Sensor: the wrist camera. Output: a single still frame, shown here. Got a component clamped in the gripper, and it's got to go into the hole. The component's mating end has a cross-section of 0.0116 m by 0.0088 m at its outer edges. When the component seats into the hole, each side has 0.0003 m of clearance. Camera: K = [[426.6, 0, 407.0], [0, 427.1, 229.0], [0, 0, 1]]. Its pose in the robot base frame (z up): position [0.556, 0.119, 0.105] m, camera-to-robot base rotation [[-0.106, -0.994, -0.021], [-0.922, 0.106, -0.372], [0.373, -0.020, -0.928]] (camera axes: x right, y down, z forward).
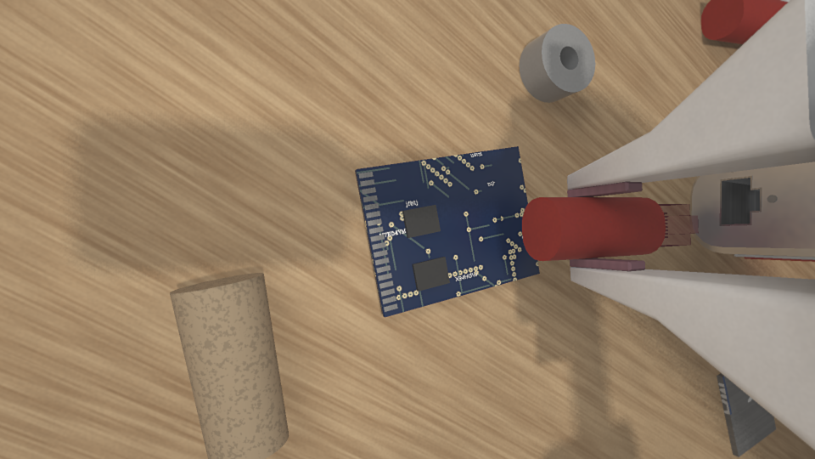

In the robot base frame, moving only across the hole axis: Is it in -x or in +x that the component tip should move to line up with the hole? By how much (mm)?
+x, 6.1 mm
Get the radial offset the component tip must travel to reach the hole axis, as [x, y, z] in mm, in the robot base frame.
[6.1, -1.0, 11.6]
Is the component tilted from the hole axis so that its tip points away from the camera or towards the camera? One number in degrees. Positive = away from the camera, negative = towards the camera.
1
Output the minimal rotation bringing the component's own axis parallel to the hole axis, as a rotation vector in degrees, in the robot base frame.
[0, 0, -4]
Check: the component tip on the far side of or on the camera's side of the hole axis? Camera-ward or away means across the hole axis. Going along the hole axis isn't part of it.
far side
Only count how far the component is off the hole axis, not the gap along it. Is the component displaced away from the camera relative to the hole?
Yes
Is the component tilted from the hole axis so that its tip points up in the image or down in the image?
up
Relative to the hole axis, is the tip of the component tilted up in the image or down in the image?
up
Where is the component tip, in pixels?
(679, 224)
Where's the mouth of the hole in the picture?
(735, 201)
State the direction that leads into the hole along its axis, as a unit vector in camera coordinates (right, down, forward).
[0.93, 0.05, 0.37]
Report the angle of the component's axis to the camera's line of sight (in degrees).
35°
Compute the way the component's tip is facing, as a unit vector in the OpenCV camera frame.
[0.93, -0.03, 0.38]
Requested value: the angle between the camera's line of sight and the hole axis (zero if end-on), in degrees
31°
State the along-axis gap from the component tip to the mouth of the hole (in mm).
5.4 mm
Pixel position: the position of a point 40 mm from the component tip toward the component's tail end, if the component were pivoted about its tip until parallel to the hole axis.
(571, 215)
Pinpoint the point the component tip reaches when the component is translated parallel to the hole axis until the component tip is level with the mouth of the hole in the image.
(692, 225)
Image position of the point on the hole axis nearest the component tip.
(722, 200)
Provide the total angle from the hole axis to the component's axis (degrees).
4°
